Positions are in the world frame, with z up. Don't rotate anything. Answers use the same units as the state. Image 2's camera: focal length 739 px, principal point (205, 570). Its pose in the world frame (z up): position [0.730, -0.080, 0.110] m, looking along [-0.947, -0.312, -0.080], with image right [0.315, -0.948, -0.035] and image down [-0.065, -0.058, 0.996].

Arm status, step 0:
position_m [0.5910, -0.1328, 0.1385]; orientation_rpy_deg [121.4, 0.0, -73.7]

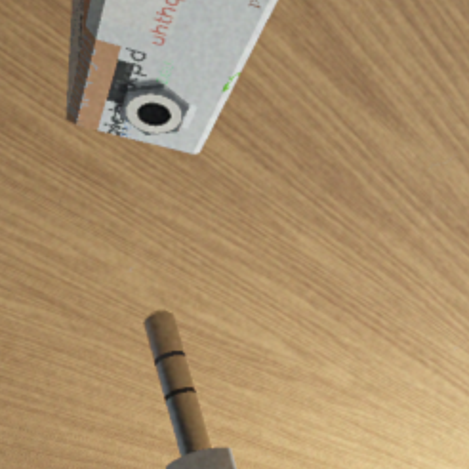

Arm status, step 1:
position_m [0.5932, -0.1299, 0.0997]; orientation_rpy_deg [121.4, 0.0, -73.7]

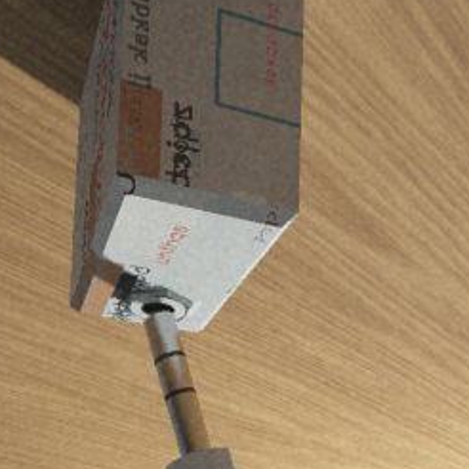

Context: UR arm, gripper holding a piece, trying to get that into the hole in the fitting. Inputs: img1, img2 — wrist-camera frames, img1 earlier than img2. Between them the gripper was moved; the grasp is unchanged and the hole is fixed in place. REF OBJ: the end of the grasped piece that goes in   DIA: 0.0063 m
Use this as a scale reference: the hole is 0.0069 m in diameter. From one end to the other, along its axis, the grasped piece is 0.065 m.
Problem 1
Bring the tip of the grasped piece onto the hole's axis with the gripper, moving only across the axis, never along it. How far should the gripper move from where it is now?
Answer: [-0.0017, -0.0004, 0.0000]
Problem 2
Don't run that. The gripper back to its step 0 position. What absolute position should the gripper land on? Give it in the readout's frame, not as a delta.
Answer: [0.5910, -0.1328, 0.1385]
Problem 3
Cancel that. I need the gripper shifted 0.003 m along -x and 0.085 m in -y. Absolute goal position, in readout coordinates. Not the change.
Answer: [0.5902, -0.2149, 0.0997]
